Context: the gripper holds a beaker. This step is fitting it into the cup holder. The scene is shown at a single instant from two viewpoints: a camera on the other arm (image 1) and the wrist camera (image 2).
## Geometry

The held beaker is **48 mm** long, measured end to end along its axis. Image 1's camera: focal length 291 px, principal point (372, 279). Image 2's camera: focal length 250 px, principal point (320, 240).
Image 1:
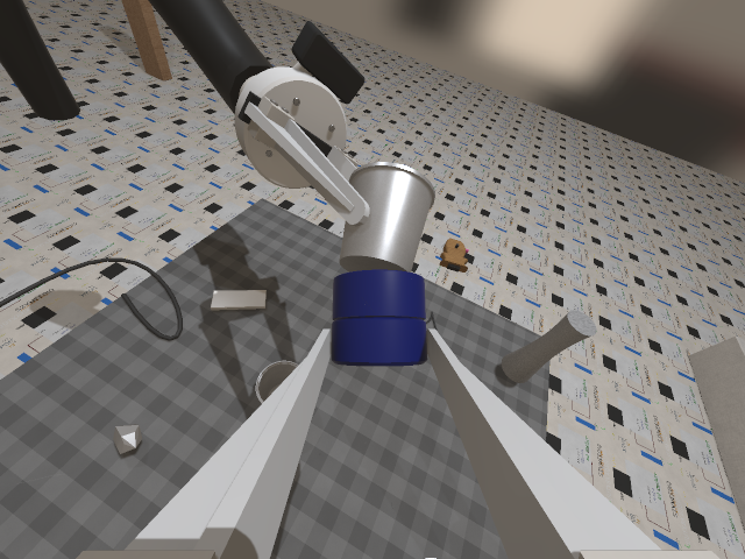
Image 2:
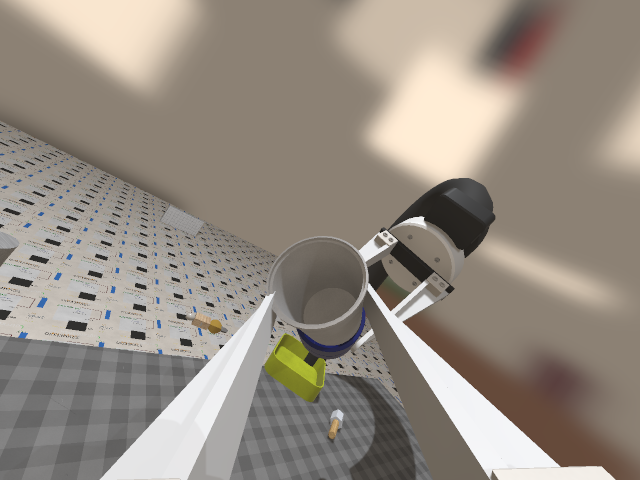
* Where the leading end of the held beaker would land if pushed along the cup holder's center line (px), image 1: (374, 280)
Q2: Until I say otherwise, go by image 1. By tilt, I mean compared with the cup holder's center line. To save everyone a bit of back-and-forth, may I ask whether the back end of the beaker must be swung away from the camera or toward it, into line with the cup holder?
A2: Toward
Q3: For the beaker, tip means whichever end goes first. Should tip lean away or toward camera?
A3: away
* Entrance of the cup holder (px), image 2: (329, 313)
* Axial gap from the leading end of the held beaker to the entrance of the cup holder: 6 mm
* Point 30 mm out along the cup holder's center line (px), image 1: (378, 225)
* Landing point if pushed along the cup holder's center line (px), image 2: (331, 316)
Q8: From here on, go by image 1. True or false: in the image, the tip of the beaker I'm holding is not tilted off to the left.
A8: False
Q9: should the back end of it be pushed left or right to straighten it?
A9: left
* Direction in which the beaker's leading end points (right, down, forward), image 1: [-0.21, 0.94, -0.28]
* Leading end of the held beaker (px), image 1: (374, 270)
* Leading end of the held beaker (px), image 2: (331, 314)
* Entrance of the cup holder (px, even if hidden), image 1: (378, 280)
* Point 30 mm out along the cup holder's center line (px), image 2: (331, 298)
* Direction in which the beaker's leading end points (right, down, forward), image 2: [0.19, 0.60, 0.78]
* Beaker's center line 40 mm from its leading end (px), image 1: (388, 203)
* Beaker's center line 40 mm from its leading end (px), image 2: (318, 284)
